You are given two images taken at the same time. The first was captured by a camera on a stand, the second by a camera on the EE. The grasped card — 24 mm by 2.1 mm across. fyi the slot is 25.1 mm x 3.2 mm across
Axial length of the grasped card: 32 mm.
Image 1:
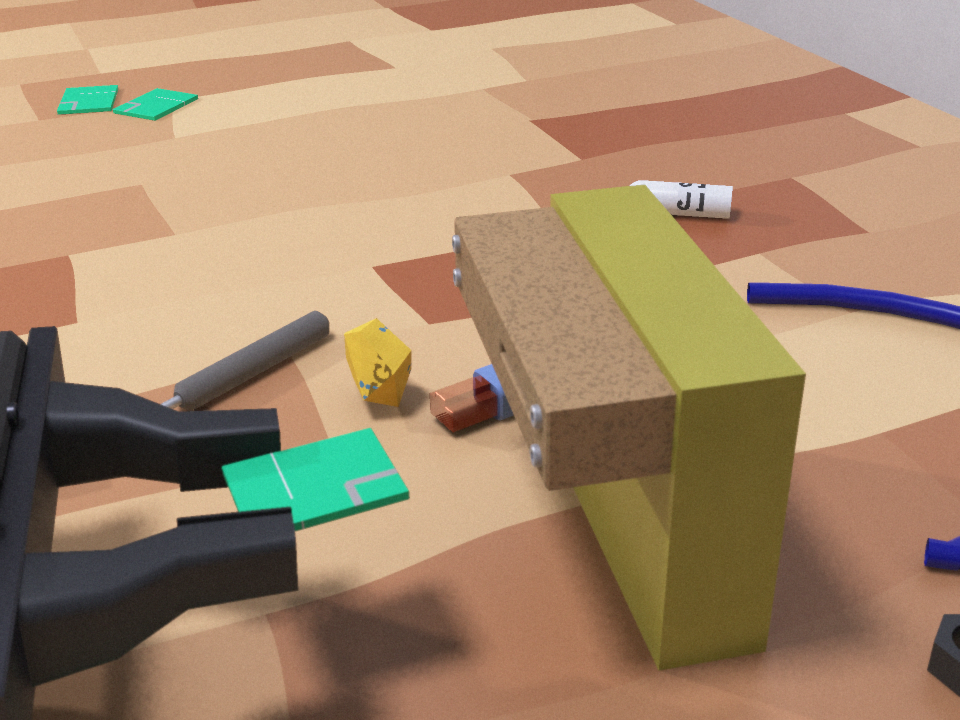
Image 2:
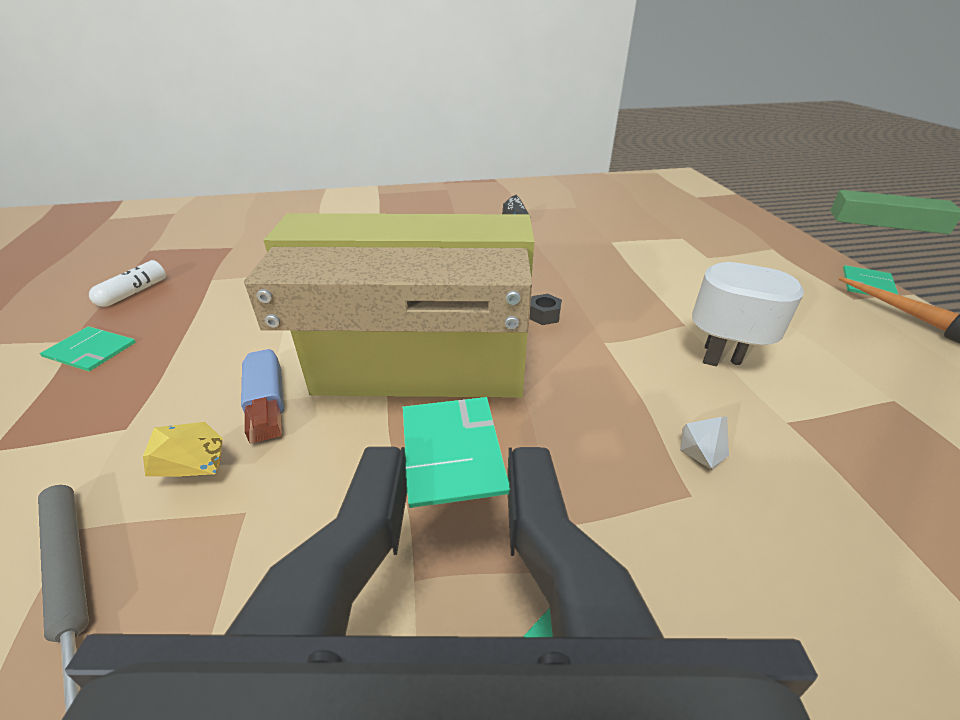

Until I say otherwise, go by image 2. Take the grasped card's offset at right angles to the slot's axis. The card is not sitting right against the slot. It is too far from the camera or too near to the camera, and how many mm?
Too far from the camera, by 16.1 mm.
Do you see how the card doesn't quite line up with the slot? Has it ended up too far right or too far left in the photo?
It's ended up too far right.
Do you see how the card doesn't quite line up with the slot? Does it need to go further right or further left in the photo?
It needs to go further left.
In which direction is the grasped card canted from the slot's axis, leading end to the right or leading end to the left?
Left
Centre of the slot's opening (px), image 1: (514, 377)
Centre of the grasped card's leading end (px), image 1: (390, 461)
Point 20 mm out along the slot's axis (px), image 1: (415, 389)
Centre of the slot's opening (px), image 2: (447, 306)
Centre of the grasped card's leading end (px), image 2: (445, 403)
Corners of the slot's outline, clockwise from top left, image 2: (406, 301), (488, 302), (488, 311), (407, 310)
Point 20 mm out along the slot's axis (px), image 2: (442, 345)
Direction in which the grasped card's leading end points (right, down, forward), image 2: [-0.16, -0.63, 0.76]
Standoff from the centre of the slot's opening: 2.62 cm
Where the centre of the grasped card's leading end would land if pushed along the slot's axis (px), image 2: (450, 349)
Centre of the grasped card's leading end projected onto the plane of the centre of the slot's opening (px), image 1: (514, 444)
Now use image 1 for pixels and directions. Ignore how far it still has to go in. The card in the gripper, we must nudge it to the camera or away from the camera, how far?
To the camera, 9.0 mm.
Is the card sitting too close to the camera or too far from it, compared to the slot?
Too far
